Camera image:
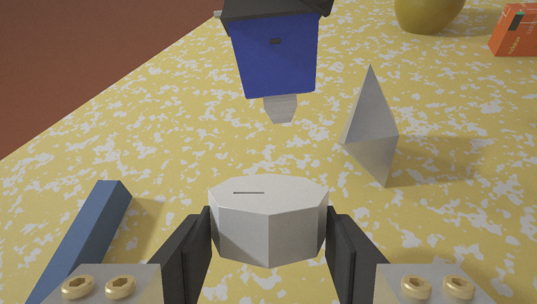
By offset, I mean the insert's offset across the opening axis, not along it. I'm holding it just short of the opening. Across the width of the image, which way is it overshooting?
To the right.

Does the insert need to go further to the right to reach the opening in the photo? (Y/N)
N

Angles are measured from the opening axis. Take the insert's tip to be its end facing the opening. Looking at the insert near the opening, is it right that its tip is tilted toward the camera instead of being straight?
Yes

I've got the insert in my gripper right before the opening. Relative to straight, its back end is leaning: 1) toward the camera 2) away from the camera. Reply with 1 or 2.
2

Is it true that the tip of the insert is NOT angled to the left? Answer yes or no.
yes

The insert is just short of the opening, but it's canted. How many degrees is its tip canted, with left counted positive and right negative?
-6°

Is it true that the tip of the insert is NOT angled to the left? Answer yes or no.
yes

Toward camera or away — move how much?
5 mm away from the camera.

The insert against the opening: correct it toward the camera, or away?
away
